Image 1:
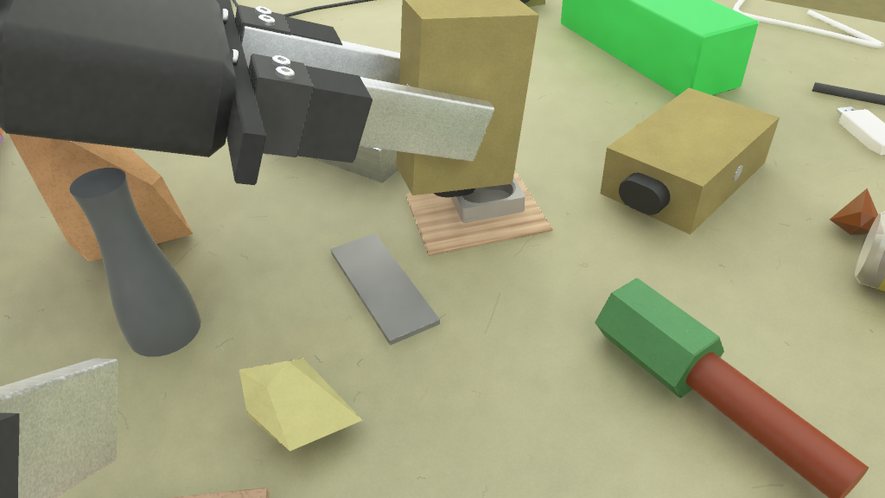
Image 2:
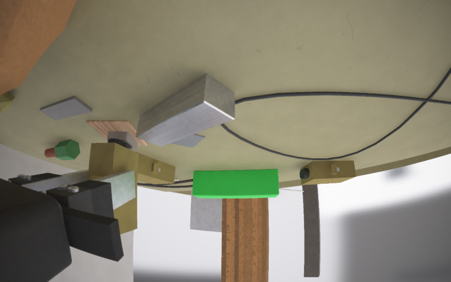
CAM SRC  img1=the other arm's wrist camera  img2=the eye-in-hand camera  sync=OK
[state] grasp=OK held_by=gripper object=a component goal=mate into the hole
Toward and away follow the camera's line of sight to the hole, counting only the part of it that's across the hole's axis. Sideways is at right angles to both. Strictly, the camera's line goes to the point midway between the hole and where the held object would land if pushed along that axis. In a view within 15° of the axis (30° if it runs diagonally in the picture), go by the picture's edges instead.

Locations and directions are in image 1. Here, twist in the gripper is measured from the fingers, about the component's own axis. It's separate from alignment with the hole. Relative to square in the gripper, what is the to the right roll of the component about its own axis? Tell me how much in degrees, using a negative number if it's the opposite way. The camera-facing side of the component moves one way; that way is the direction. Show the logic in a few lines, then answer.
Across its leading end, its midline runs from (431, 190) to (473, 186)
Square in the fingers, that would run from (431, 191) to (473, 186)
So it's rolled about 0°
Answer: 0

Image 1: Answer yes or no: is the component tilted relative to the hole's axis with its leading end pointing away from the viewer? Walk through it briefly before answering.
If it were straight, the component would be seen about 55° from end-on
It's seen about 59° from end-on
Its tail end leans 59 - 55 = 4° away from the viewer, so its leading end points toward the viewer
Answer: No

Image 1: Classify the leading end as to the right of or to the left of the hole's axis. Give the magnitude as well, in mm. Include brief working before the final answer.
Leading end at (452, 188), hole at (486, 188)
Gap along the axis ≈ 1.8 mm
Pushed straight in, it lands at (452, 192)
Its miss has a component of 34.4 px to the left
Scale that way ≈ 2.37 px/mm
Offset = 34.4 / 2.37 = 14.5 mm
Answer: 14.5 mm left

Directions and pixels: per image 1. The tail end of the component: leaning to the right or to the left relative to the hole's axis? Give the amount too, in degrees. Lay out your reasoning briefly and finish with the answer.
Leading end at (452, 188)
50 mm back along its center line: (463, 74)
If it were straight, that would be at (448, 78)
The difference has a component of 14.8 px to the right
At about 2.68 px/mm, that's 14.8 / 2.68 = 5.5 mm
Its tail end leans asin(5.5 / 50) = 6° that way, so its leading end points to the left
Answer: 6° right

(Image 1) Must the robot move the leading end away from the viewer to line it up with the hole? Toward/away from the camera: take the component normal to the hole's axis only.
Yes
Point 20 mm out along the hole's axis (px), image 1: (487, 148)
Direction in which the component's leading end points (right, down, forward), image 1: [-0.07, 0.80, 0.60]
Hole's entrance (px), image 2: (122, 145)
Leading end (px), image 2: (117, 141)
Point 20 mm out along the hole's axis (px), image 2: (118, 166)
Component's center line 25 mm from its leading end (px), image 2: (114, 170)
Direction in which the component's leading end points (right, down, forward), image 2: [-0.02, -0.97, 0.25]
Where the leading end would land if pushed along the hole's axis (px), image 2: (117, 139)
